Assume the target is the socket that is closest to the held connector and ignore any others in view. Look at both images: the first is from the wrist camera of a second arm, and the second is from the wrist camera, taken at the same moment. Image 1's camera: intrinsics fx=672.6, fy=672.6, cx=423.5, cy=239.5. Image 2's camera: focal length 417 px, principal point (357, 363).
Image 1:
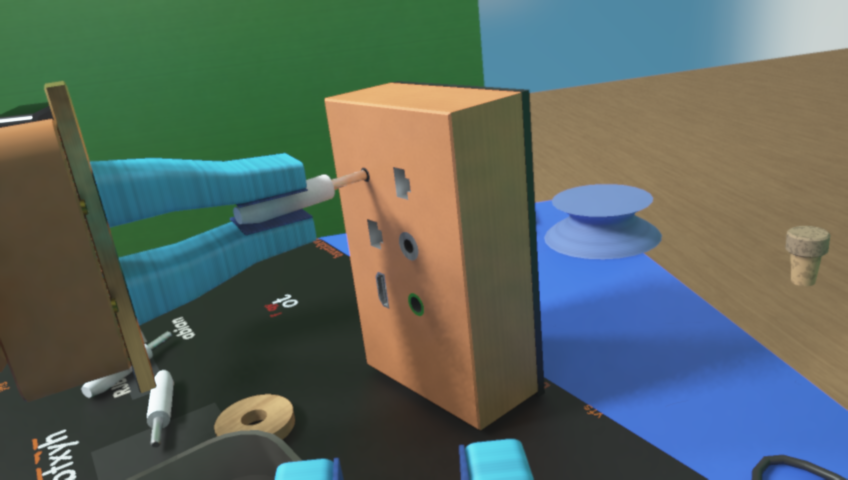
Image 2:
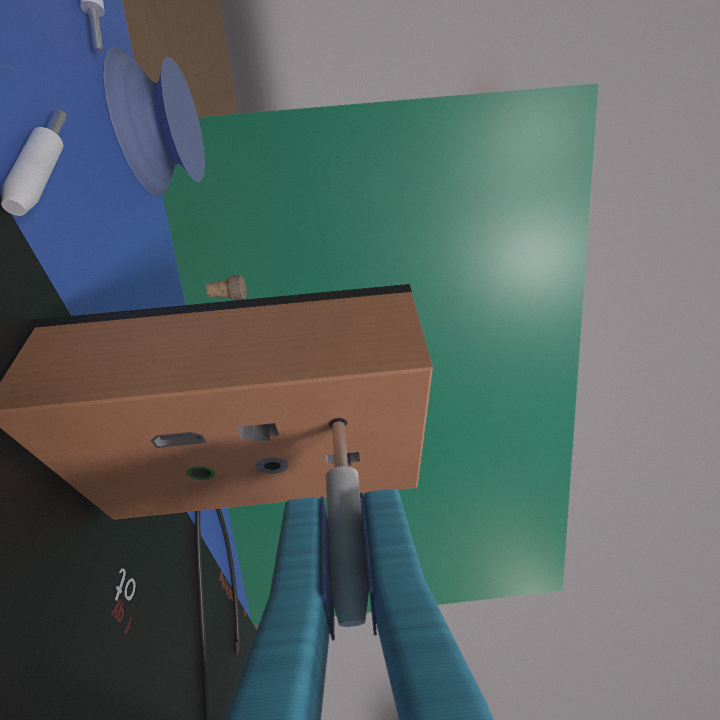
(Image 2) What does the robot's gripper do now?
It's lined up and straight, so guide it straight in.
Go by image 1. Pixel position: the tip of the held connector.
(364, 174)
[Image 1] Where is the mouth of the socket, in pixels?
(365, 174)
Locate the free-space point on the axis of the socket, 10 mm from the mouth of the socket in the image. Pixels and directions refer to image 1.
(344, 181)
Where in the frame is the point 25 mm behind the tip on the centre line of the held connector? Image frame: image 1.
(311, 191)
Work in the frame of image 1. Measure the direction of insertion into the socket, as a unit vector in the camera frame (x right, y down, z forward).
[0.75, -0.32, 0.58]
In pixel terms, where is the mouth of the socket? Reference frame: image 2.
(337, 423)
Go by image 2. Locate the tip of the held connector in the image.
(338, 423)
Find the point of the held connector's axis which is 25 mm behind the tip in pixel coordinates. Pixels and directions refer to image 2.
(343, 497)
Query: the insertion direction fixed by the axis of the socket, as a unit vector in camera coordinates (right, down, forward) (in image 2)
[-0.09, -0.74, 0.67]
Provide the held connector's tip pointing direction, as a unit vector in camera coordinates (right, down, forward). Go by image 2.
[-0.09, -0.74, 0.67]
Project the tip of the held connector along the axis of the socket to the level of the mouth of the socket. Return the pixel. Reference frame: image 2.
(338, 423)
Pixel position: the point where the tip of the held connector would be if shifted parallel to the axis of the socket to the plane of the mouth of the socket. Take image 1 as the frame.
(365, 174)
